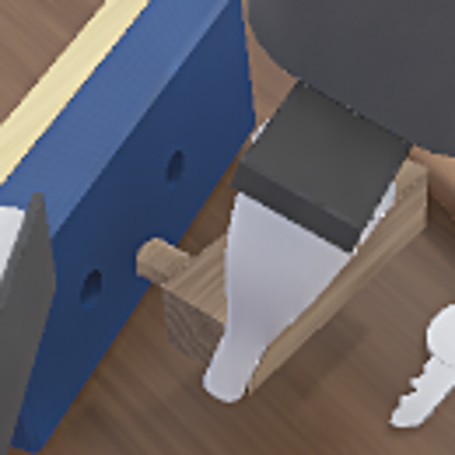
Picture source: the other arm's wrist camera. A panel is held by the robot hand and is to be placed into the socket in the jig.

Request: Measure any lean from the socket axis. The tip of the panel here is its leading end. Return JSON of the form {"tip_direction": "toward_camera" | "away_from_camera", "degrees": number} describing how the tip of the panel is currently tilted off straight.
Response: {"tip_direction": "away_from_camera", "degrees": 9}

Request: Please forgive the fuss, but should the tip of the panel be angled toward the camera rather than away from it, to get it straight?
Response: Yes

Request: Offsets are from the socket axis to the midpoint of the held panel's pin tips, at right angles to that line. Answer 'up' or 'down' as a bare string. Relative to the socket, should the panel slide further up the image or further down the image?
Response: down

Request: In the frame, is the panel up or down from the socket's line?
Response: It's up from the line in the frame.

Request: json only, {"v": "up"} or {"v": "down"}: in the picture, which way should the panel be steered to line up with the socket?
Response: {"v": "down"}

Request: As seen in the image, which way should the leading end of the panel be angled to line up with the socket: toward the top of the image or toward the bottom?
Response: bottom

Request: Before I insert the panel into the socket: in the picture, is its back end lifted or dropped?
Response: Dropped

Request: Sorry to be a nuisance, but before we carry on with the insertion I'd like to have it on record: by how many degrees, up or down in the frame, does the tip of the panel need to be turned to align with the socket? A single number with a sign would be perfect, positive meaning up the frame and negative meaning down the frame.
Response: -12°

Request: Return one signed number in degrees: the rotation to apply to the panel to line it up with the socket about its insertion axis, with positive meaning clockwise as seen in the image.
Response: -4

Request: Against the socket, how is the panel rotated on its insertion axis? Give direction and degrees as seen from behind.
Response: Clockwise 4°

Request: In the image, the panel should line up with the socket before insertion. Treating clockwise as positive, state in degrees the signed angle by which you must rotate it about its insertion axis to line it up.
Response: -4°
